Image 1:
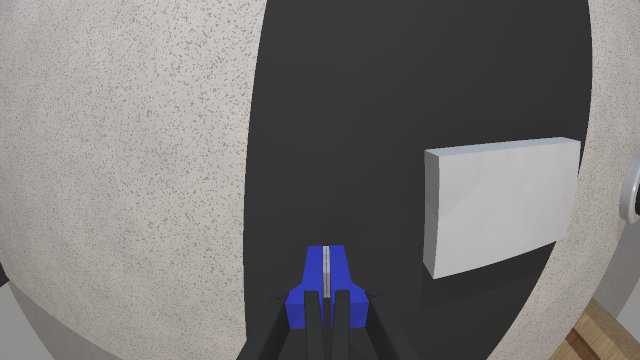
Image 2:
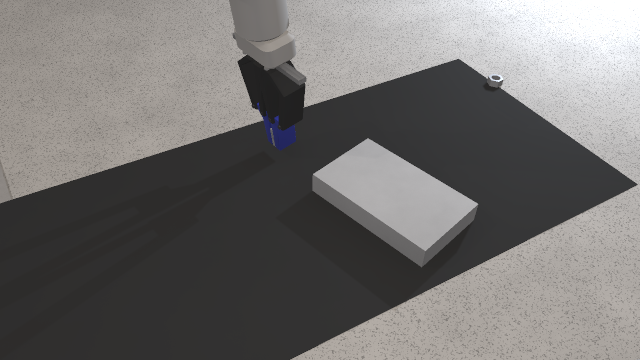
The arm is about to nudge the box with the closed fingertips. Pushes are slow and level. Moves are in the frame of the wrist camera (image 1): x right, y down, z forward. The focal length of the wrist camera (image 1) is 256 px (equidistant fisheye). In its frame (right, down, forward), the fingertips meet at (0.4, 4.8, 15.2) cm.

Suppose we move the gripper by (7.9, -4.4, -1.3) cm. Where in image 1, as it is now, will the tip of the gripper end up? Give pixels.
(457, 187)

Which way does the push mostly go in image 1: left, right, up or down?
right

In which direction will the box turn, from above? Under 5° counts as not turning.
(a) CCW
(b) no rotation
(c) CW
c

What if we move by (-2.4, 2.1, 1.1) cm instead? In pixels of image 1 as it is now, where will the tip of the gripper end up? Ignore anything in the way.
(290, 282)

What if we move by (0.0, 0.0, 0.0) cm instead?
(326, 258)

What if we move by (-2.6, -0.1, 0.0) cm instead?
(284, 256)

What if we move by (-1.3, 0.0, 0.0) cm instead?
(304, 258)

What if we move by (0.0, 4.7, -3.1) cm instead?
(327, 351)

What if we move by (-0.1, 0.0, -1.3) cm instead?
(324, 265)

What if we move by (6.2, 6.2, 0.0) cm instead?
(411, 334)
